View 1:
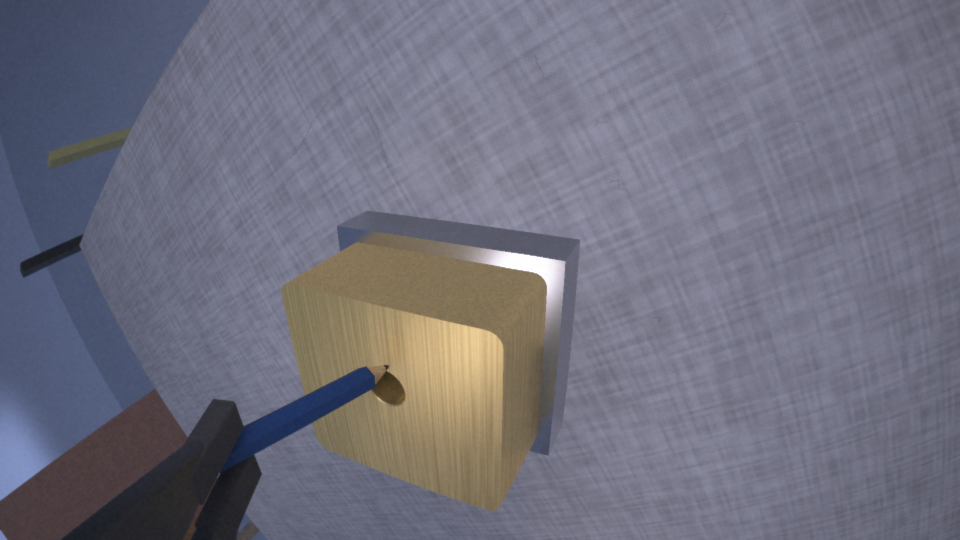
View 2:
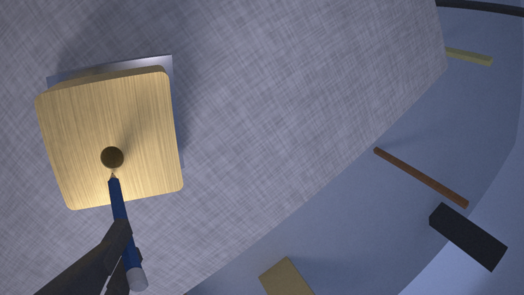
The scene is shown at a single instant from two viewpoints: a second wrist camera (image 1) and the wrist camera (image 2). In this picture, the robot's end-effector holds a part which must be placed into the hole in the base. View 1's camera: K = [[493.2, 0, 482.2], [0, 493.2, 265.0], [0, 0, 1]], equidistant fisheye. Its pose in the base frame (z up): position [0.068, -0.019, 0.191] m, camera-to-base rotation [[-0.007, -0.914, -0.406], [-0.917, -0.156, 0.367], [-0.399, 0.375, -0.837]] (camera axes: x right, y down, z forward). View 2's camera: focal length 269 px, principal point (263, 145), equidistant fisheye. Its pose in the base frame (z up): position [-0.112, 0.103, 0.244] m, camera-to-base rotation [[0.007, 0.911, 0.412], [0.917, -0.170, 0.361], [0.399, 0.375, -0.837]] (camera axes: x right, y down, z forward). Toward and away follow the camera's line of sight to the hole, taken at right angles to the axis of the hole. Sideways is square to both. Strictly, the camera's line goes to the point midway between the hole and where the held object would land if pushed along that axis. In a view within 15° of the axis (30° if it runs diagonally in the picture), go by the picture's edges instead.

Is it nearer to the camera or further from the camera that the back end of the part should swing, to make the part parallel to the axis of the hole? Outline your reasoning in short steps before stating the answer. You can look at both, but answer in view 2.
Leading end at (112, 173)
50 mm back along its center line: (122, 226)
If it were straight, that would be at (105, 219)
The difference has a component of 4.5 px further from the camera
At about 1.5 px/mm, that's 4.5 / 1.5 = 3.0 mm
Its back end leans asin(3.0 / 50) = 3° that way, so its leading end points nearer to the camera
Answer: nearer
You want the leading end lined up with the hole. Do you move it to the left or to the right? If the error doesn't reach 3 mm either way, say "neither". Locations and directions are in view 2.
neither
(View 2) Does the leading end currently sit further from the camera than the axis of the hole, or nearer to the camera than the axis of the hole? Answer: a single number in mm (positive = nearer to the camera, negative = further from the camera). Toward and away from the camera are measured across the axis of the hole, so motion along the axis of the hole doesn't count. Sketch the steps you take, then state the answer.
View 2: leading end at (112, 173), hole at (112, 157)
View 1: leading end at (388, 366), hole at (385, 388)
Let g be the gap along the axis, d the offset away from view 2's camera, and s the offset to the right in view 2
s ≈ 2.2 mm
In view 2 it looks 9.8 mm out along the axis: 0.43 g + 0.9 d - 0.01 s = 9.8
In view 1 it looks -6.1 mm out along the axis: 0.78 g - 0.61 d + 0.14 s = -6.1
Solving: g = 0.2 mm, d = 10.8 mm
Answer: -10.8
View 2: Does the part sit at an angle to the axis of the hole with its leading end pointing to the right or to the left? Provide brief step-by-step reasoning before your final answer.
Leading end at (112, 173)
50 mm back along its center line: (122, 226)
If it were straight, that would be at (105, 219)
The difference has a component of 18.4 px to the right
At about 1.88 px/mm, that's 18.4 / 1.88 = 9.8 mm
Its back end leans asin(9.8 / 50) = 11° that way, so its leading end points to the left
Answer: left
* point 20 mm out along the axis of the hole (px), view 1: (353, 421)
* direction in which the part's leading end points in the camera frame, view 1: [0.53, -0.22, 0.82]
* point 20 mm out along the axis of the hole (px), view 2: (108, 172)
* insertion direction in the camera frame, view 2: [-0.40, -0.37, 0.84]
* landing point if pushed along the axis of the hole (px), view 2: (112, 173)
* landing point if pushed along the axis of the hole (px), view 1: (388, 365)
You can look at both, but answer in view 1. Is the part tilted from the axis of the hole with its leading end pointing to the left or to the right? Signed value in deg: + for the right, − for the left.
12
